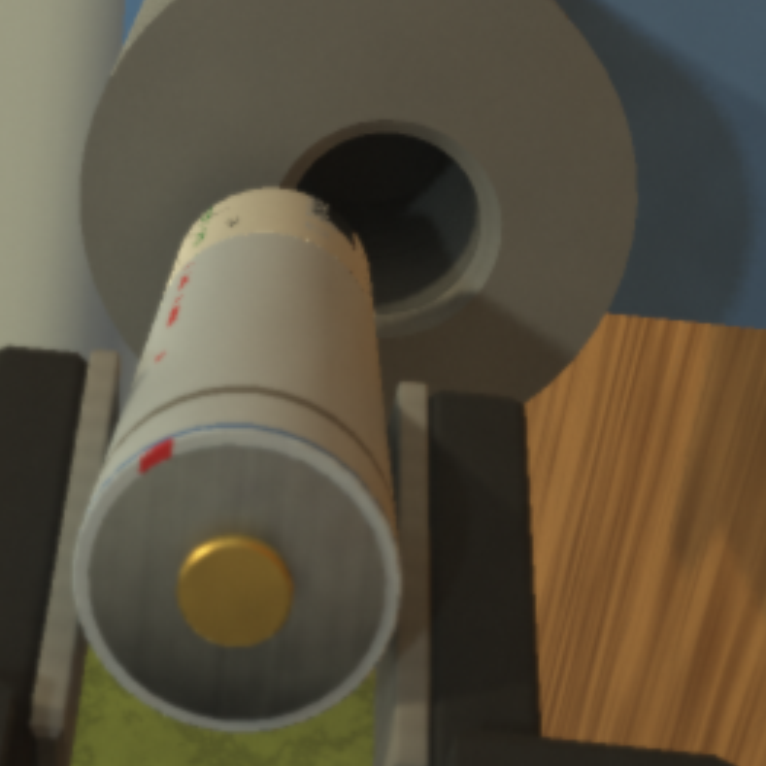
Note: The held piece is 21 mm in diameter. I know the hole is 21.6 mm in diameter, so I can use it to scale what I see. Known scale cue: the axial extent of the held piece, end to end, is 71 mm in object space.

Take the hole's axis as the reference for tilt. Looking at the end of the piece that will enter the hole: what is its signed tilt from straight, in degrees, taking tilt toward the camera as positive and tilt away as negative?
-6.1°
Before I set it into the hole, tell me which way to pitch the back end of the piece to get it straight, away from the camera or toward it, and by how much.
Away from the camera by 6.1°
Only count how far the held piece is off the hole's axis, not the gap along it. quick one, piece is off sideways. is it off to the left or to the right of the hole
to the left
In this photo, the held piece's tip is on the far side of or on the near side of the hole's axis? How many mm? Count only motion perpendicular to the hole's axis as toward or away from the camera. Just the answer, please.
far side, 3 mm
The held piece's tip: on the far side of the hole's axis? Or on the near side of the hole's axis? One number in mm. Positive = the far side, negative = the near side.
3
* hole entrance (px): (384, 231)
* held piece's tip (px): (271, 282)
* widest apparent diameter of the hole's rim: 196 px
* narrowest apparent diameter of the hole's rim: 182 px
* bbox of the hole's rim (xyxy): [287, 137, 483, 320]
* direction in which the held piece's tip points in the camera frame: [0.07, -0.21, 0.98]
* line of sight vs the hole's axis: 20.3°
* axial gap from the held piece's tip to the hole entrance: 7 mm
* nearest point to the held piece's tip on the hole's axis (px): (388, 252)
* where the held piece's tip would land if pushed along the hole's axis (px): (272, 260)
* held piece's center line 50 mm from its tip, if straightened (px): (264, 526)
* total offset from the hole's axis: 13 mm
